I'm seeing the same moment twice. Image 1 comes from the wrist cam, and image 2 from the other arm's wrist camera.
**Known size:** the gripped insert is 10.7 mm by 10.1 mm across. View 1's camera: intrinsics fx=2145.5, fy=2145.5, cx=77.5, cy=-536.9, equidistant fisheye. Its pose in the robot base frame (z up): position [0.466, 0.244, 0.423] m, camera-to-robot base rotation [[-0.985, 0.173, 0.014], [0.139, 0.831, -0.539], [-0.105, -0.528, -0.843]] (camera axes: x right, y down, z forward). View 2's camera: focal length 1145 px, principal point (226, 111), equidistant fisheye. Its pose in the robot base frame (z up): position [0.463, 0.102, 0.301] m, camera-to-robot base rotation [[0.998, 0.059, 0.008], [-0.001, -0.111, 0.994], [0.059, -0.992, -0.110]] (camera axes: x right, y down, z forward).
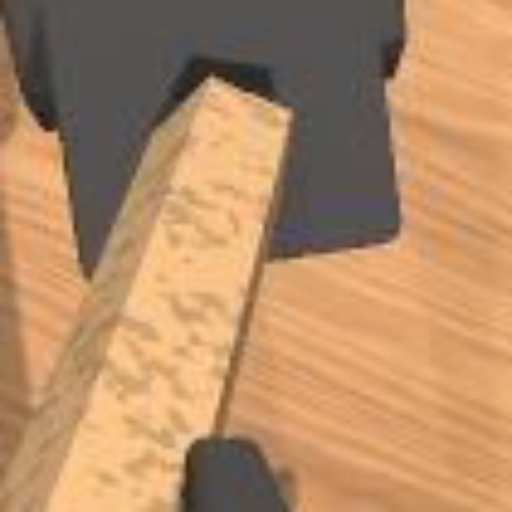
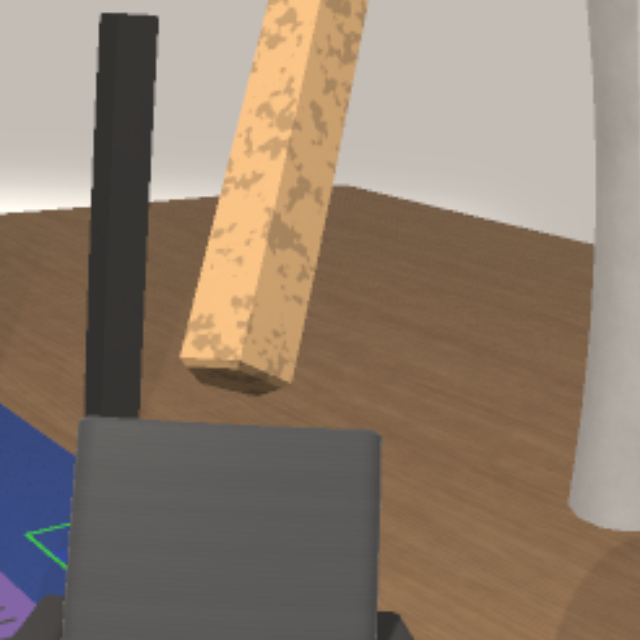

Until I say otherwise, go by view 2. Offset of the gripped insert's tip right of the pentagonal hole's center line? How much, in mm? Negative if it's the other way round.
0
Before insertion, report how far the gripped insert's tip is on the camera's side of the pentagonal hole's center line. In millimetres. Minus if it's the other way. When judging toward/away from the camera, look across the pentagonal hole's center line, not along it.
0
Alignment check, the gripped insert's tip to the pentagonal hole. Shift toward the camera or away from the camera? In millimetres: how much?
0 mm
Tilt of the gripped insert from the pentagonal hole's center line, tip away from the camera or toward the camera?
Toward
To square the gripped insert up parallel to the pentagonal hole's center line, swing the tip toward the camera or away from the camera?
Away
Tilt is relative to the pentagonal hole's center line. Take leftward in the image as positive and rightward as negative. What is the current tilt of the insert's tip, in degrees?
10°
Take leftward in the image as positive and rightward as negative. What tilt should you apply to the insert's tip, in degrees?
-10°
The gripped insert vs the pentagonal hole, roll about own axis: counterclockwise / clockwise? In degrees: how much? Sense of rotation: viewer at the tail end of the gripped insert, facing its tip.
Clockwise, 14°
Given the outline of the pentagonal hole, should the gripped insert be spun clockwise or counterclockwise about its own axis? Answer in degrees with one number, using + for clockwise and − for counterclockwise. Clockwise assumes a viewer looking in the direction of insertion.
-14
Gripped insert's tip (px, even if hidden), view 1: (227, 142)
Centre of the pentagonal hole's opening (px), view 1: (223, 119)
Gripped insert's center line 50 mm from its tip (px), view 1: (120, 469)
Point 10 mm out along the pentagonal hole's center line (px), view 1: (229, 157)
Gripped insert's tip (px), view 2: (232, 381)
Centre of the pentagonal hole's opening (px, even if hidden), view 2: (229, 444)
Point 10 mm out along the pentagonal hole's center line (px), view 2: (234, 341)
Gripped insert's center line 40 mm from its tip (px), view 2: (311, 29)
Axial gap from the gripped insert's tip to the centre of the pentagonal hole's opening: 6 mm
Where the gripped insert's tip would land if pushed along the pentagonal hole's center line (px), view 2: (229, 444)
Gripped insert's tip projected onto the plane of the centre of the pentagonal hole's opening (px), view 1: (223, 120)
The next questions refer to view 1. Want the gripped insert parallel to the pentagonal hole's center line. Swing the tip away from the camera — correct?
Yes
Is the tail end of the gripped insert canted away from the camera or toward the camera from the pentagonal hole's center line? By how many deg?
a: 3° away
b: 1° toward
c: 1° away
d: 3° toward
a
